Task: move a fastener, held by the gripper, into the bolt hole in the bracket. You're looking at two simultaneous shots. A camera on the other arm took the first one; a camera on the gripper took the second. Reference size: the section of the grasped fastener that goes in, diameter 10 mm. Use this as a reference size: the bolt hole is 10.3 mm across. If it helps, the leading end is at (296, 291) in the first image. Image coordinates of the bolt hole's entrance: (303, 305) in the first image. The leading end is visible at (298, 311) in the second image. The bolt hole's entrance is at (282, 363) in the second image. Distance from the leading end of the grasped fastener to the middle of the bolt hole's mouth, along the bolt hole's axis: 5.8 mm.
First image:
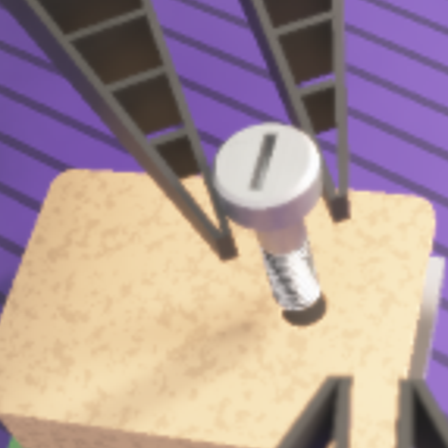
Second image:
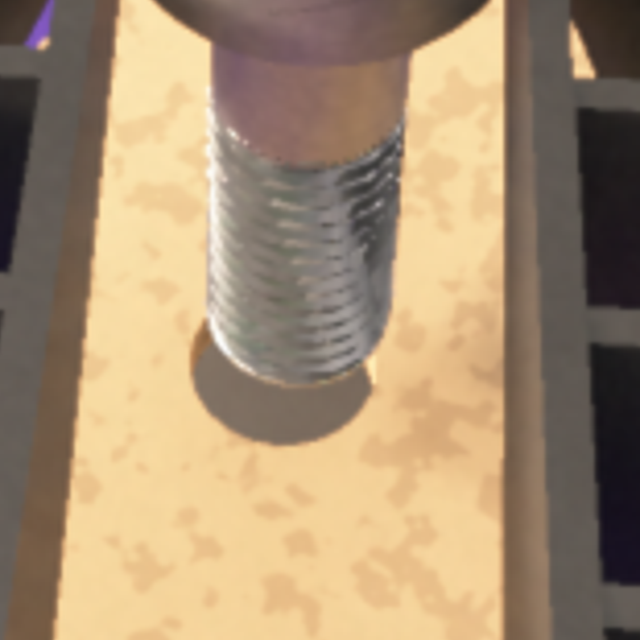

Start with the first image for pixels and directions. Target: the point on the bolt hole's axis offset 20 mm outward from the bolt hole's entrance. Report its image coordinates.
(290, 252)
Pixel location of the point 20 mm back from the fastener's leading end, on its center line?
(282, 235)
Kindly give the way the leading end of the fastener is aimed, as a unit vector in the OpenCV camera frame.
[0.11, 0.45, 0.89]
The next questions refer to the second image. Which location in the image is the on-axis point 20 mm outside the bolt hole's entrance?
(293, 153)
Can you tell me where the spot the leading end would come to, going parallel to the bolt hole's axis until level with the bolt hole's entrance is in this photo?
(295, 368)
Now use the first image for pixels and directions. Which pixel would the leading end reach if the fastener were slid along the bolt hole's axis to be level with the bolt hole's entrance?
(300, 305)
